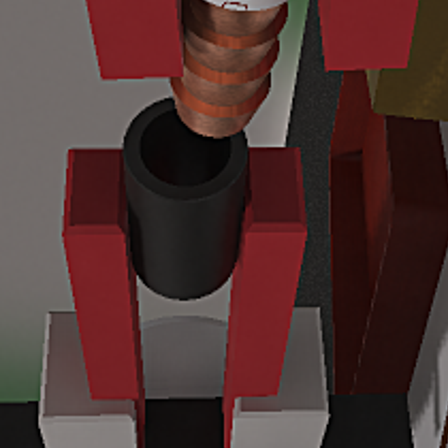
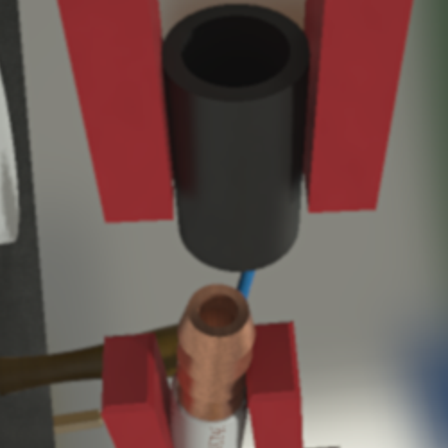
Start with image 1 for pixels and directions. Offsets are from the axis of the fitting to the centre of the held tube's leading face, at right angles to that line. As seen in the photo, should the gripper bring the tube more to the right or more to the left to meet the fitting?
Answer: It should bring it more to the right.

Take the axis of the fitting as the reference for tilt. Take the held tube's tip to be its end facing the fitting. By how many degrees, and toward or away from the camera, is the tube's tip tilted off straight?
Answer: 2.3 degrees, toward the camera.

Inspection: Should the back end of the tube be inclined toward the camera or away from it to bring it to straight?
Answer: The back end should be inclined 2.3° toward the camera.

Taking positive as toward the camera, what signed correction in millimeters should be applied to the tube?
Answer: +4.5 mm

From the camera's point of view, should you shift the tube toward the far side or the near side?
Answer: The near side

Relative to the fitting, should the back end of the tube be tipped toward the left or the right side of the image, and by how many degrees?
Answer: Toward the left side, 4.1 degrees

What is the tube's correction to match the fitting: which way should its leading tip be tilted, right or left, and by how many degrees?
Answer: Right, 4.1 degrees
